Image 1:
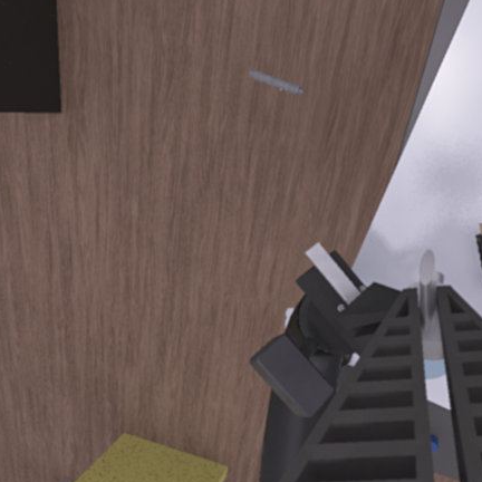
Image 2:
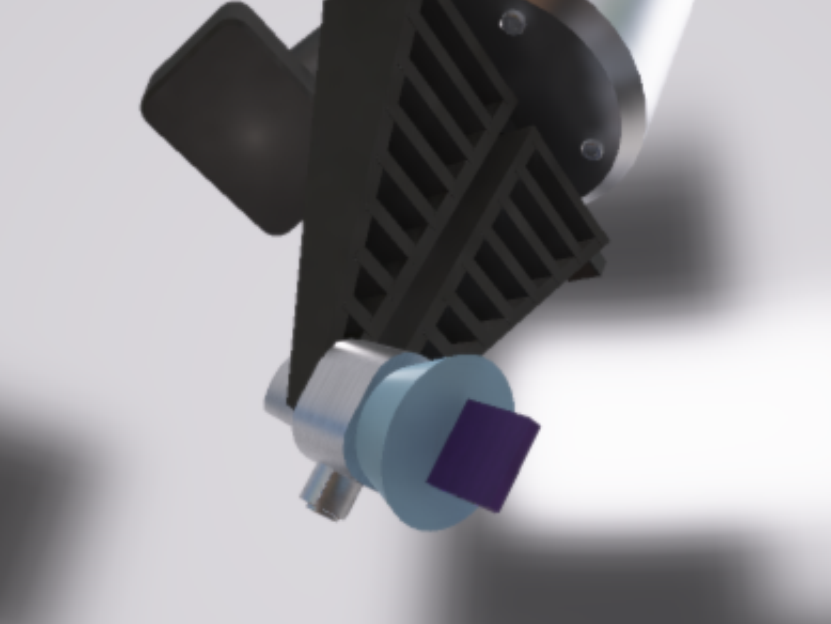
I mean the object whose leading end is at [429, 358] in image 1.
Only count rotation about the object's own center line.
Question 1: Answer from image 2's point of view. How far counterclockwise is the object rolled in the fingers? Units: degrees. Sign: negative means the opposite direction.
11
